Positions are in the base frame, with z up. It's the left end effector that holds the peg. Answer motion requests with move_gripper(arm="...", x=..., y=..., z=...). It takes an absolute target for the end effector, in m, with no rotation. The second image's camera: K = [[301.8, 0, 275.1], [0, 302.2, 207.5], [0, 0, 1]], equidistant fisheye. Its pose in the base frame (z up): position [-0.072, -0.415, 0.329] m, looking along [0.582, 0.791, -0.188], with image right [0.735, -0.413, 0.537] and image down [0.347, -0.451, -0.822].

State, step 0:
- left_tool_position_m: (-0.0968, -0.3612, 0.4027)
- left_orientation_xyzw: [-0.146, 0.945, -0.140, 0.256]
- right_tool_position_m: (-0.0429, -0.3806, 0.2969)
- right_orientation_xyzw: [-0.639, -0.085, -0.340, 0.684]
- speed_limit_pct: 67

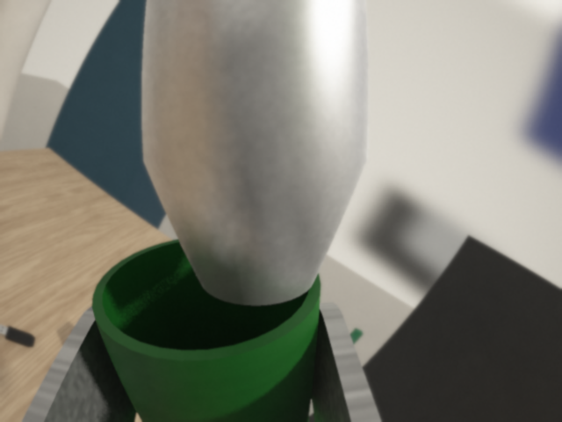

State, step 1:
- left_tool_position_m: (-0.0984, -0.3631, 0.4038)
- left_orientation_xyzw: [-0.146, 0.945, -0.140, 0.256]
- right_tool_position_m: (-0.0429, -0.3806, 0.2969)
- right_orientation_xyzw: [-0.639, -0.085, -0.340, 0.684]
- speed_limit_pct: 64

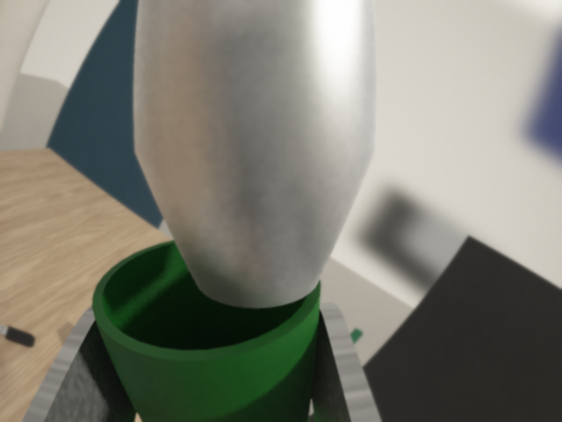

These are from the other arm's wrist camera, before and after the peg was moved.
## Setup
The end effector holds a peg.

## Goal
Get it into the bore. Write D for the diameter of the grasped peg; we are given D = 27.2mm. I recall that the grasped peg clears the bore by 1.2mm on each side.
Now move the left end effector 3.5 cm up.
move_gripper(arm="left", x=-0.0984, y=-0.3631, z=0.4388)
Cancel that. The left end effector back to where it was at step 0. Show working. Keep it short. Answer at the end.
Now at (-0.0984, -0.3631, 0.4038)
Move by (0.0016, 0.0019, -0.0011)
x: -0.0984 + 0.0016 = -0.0968
y: -0.3631 + 0.0019 = -0.3612
z: 0.4038 - 0.0011 = 0.4027
=> move_gripper(arm="left", x=-0.0968, y=-0.3612, z=0.4027)
